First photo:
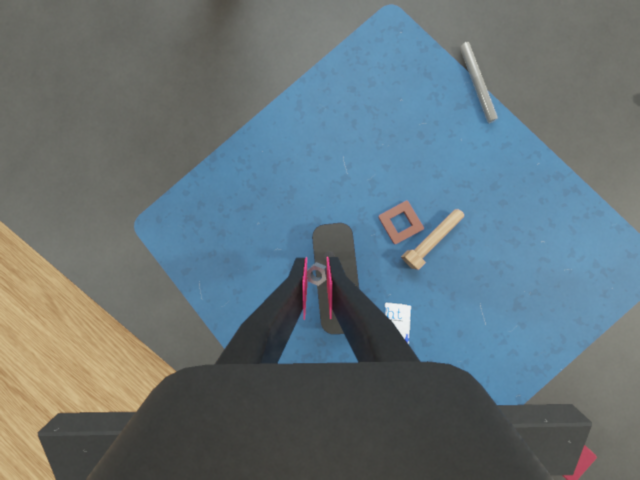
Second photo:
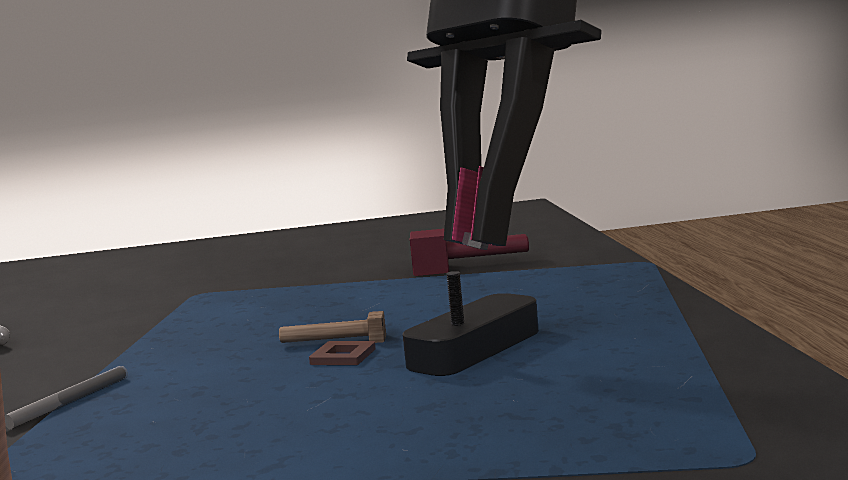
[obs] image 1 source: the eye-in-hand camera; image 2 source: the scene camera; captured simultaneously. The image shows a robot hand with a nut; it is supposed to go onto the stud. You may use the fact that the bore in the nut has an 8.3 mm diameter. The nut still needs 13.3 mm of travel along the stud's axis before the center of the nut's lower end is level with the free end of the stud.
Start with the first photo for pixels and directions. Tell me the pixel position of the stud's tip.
(329, 256)
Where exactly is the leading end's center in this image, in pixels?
(318, 272)
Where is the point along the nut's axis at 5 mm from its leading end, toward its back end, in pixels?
(316, 274)
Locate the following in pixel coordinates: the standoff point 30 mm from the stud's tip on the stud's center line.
(328, 255)
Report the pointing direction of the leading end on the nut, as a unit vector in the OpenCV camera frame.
[0.21, -0.24, 0.95]
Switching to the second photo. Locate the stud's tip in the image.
(453, 272)
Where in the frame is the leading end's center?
(474, 246)
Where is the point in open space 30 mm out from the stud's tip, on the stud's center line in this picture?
(448, 220)
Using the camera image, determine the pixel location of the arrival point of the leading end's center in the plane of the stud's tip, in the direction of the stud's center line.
(476, 269)
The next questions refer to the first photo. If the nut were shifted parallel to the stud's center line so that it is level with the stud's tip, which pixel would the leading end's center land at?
(319, 271)
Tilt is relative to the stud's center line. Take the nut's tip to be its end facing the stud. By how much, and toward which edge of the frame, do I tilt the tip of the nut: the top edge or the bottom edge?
18.9° toward the bottom edge
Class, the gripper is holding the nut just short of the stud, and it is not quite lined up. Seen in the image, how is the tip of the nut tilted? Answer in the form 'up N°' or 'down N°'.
up 18.9°
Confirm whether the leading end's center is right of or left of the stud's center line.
left
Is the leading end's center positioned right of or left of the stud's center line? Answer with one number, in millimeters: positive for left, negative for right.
7.5
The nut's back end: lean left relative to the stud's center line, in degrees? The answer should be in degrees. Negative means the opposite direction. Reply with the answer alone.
8.7
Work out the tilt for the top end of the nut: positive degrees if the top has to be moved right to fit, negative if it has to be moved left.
+8.7°
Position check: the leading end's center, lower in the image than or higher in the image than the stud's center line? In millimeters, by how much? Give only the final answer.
lower, 11.2 mm
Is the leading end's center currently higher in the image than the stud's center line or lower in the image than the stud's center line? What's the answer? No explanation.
lower
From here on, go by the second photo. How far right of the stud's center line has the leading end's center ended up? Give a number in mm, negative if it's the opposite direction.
13.2
